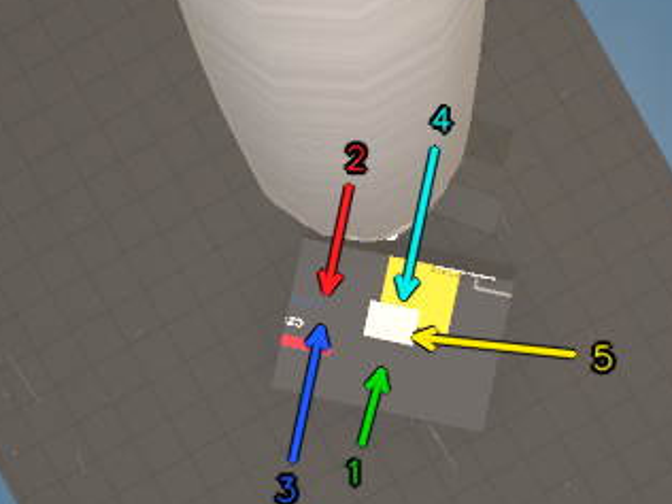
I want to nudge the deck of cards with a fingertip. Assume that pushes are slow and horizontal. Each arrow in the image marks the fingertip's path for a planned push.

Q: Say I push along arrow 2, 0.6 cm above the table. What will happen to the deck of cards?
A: It slides, and turns counterclockwise by about 20° (seen from above).
